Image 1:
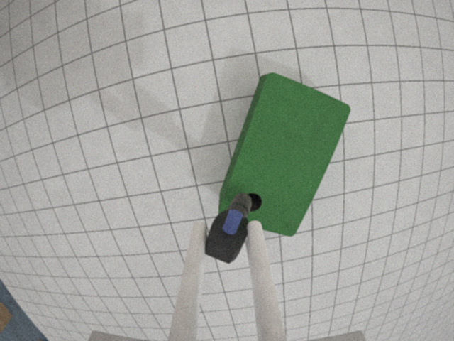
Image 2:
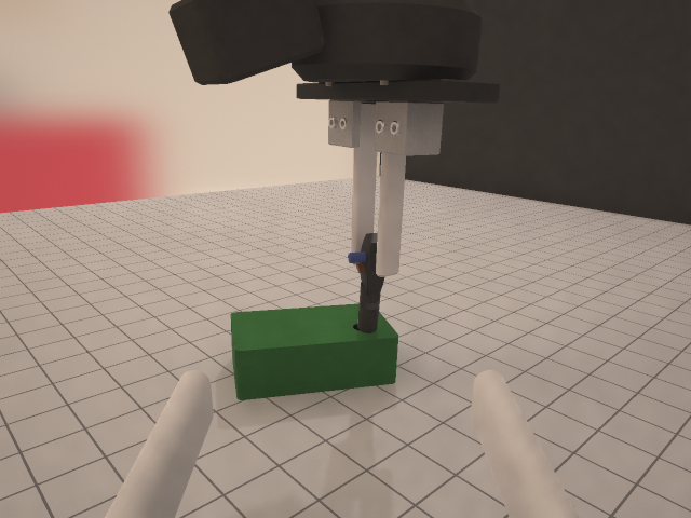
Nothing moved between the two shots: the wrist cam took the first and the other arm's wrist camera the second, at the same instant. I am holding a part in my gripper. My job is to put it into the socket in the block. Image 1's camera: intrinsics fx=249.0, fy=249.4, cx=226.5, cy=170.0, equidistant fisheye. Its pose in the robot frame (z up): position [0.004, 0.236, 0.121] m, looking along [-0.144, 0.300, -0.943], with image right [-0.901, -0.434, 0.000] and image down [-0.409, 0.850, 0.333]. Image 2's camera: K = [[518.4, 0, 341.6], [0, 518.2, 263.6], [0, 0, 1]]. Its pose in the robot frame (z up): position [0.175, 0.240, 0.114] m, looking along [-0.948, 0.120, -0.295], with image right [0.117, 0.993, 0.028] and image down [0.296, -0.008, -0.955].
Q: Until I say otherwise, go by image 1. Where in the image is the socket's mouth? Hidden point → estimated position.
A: [251, 202]
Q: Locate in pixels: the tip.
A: [242, 202]
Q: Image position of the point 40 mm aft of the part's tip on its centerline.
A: [221, 247]
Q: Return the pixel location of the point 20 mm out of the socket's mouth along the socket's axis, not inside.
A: [256, 226]
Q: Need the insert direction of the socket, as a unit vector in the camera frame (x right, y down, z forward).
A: [0.00, -0.33, 0.94]
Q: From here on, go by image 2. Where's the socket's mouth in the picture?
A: [363, 327]
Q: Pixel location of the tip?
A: [367, 327]
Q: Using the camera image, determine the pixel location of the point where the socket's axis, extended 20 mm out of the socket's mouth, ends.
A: [365, 283]
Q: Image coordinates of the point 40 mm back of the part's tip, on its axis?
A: [374, 244]
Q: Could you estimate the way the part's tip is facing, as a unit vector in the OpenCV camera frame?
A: [-0.04, 0.86, 0.51]
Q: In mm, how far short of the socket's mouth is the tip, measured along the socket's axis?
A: 1.7 mm
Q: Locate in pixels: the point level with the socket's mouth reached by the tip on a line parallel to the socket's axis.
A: [367, 331]
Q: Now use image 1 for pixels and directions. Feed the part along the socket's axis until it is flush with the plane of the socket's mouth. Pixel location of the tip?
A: [242, 200]
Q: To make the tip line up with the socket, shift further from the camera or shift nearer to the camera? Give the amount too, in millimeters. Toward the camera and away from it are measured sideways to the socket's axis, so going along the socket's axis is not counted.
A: Further, 1.9 mm
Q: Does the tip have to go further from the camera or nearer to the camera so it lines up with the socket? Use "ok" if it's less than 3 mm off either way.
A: ok
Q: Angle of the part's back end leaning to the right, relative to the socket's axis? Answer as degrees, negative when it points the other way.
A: -10.4
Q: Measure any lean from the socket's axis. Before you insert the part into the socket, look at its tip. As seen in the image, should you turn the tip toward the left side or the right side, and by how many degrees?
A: The left side, 10.4 degrees
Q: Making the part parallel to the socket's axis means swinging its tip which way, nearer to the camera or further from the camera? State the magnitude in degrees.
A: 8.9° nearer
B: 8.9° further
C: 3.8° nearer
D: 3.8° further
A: A
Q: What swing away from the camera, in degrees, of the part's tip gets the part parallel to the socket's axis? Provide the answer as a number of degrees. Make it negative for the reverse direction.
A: -8.9
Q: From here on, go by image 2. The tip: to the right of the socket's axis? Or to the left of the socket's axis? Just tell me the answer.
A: Right
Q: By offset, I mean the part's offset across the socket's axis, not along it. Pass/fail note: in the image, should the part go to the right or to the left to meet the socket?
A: To the left
